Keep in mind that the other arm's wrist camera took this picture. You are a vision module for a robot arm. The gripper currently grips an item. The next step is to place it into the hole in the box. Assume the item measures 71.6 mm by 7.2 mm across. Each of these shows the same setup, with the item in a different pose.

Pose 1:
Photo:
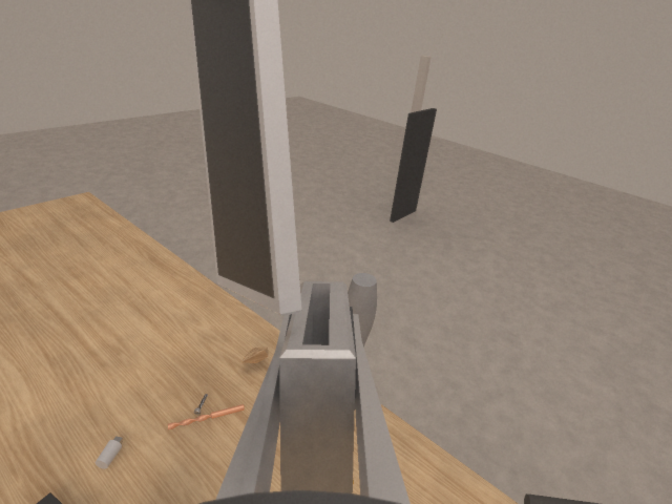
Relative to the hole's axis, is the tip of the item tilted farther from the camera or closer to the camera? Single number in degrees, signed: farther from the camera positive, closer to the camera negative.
-4
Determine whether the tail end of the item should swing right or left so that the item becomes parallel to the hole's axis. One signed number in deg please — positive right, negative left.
4
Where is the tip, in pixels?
(252, 296)
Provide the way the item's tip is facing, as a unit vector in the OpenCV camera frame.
[0.07, 0.99, 0.12]
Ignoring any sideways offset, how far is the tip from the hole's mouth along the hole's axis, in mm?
4 mm

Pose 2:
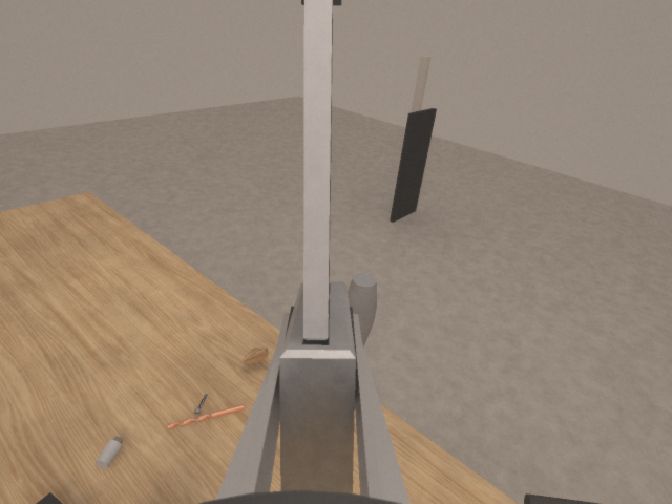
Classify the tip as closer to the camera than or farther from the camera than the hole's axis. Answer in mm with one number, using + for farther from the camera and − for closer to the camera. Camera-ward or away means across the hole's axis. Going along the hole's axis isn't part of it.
0
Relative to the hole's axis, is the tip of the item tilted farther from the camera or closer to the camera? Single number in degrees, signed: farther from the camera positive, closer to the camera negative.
0
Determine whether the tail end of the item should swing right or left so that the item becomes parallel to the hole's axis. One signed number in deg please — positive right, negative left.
0
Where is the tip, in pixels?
(319, 304)
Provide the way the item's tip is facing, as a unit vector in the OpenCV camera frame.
[-0.02, 0.98, 0.18]
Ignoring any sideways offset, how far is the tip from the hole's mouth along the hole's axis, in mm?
1 mm

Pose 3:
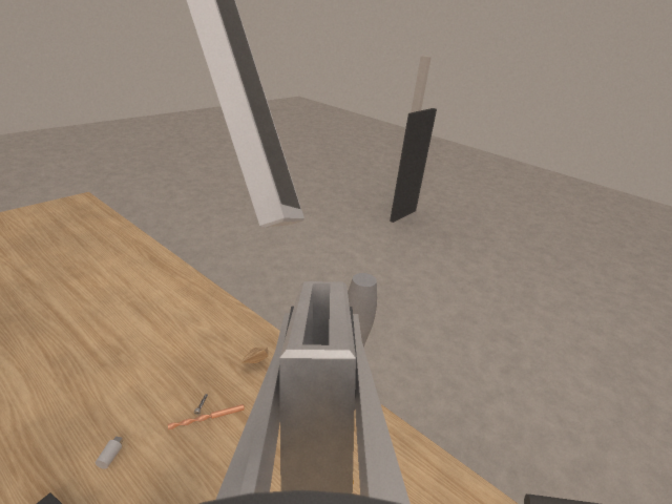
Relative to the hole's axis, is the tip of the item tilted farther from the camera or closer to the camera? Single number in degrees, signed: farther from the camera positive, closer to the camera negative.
-8
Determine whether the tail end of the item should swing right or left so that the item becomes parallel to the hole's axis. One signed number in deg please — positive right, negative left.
18
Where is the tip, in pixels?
(287, 223)
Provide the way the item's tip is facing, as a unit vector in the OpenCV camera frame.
[0.30, 0.95, 0.07]
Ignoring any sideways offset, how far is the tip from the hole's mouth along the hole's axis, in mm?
32 mm

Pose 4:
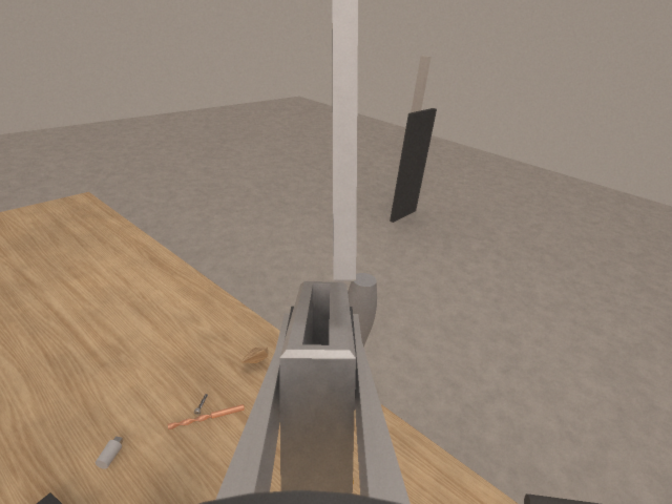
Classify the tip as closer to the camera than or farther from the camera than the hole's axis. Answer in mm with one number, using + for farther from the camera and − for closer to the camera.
12
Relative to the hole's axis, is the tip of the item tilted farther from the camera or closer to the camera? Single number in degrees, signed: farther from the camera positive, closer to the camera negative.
0
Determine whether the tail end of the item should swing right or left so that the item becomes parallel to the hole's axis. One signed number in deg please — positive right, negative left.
1
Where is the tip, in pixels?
(342, 258)
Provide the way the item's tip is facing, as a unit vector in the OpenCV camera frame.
[0.00, 0.98, 0.19]
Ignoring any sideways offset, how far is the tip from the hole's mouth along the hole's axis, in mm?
16 mm

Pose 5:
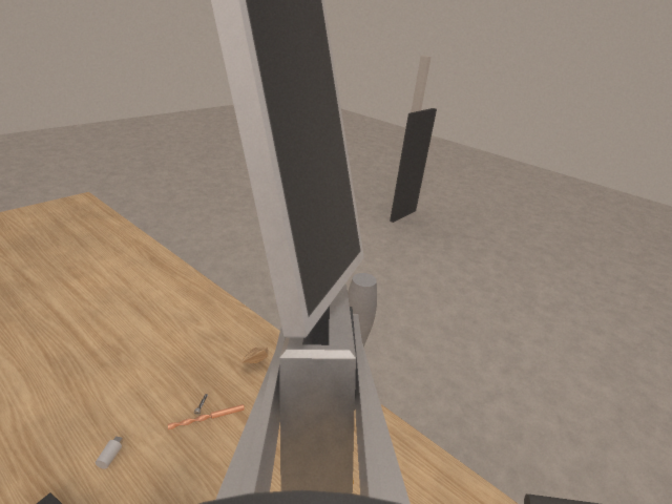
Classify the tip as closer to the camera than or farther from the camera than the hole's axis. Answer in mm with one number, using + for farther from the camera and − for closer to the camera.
-4
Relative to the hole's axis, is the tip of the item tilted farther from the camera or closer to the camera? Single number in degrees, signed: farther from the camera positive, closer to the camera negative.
5
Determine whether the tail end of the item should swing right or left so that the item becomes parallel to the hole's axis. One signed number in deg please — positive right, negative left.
10
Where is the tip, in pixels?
(332, 291)
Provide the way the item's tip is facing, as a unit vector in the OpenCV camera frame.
[0.16, 0.95, 0.26]
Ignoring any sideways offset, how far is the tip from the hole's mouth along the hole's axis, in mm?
8 mm

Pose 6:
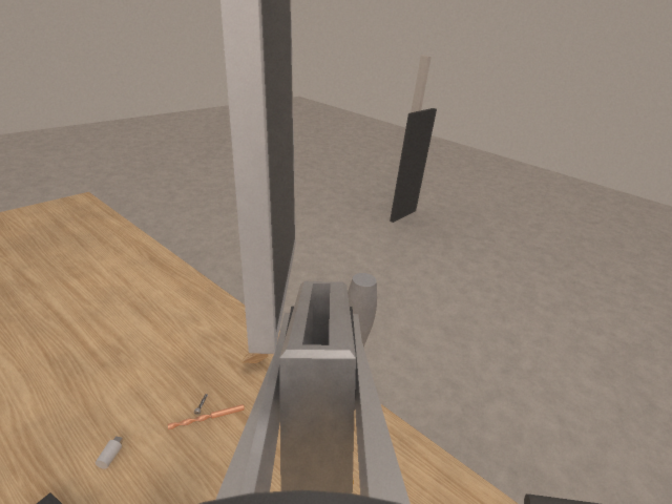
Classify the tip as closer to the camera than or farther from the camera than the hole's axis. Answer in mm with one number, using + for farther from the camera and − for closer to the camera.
-10
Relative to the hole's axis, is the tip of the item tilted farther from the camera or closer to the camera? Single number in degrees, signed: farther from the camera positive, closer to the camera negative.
15
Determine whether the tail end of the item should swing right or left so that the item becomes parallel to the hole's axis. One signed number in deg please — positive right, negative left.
1
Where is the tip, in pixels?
(277, 289)
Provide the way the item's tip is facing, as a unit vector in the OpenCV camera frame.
[-0.02, 0.90, 0.43]
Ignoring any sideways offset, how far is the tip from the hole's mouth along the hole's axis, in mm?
10 mm

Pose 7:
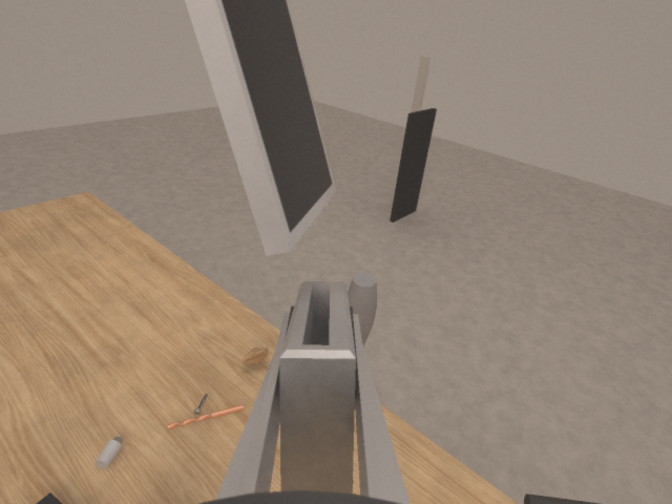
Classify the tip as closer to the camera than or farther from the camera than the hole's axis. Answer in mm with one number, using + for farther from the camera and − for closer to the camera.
-6
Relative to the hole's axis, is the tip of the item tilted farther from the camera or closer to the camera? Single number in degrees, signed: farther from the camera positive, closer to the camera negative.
7
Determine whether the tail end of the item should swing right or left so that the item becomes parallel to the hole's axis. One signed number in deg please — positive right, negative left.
15
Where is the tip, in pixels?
(309, 219)
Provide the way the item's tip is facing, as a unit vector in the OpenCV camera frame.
[0.24, 0.92, 0.31]
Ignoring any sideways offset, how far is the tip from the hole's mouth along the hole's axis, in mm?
34 mm

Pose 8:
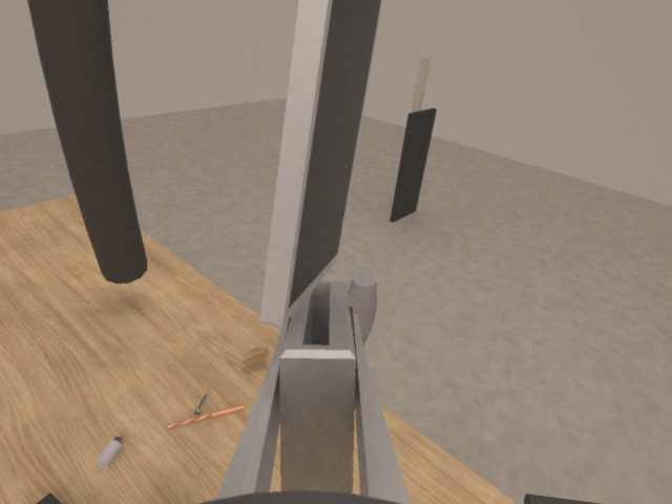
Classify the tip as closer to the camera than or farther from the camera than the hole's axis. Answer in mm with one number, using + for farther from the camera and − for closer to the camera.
0
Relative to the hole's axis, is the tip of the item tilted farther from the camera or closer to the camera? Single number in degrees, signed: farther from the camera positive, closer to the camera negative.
7
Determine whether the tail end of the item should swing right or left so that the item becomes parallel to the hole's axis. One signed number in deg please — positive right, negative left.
-8
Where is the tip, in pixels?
(306, 286)
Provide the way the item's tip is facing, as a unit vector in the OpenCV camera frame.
[-0.16, 0.94, 0.29]
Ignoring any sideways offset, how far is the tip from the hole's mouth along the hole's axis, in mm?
8 mm
